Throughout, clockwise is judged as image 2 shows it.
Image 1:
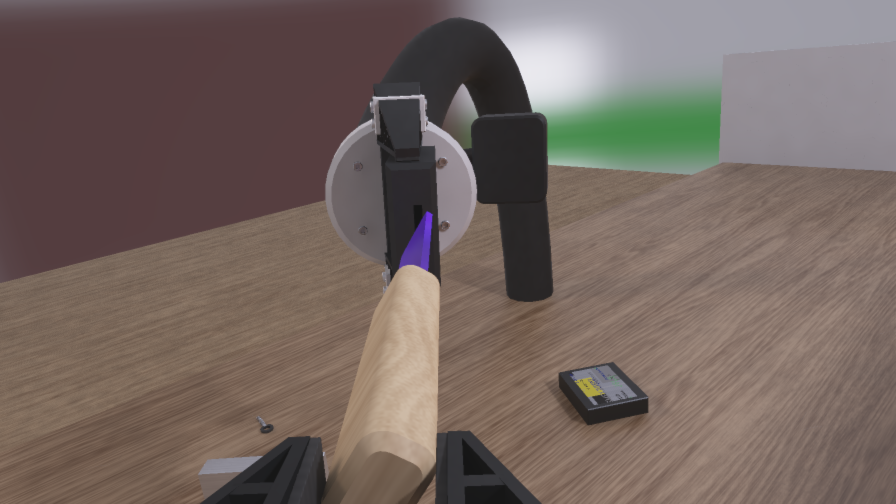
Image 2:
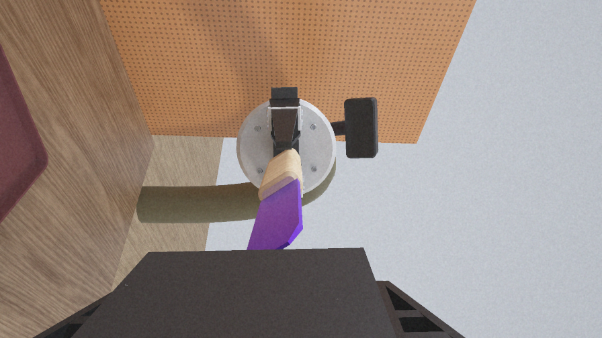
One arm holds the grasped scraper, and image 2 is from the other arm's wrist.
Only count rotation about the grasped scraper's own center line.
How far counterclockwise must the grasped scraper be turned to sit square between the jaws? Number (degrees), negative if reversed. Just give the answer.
-31.2
